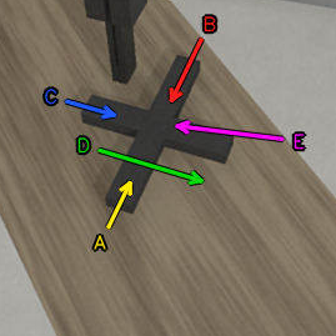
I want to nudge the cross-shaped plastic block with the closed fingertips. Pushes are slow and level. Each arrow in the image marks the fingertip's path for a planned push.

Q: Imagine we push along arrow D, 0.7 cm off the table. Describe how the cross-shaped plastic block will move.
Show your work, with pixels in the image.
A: The push goes from [99, 150] to [201, 180].
In the image, it goes mostly right.
The center of mass is at [156, 128].
The push's line passes below the center of mass.
Pushing right, below the center of mass, turns it counterclockwise.
Answer: It slides, and turns counterclockwise by about 45° (seen from above).
